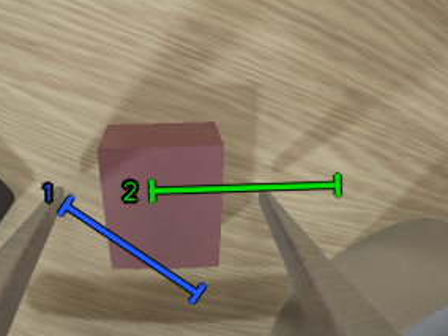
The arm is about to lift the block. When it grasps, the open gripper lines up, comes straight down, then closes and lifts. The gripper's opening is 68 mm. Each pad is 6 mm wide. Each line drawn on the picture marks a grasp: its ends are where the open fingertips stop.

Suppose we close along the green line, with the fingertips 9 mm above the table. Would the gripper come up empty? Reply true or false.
true
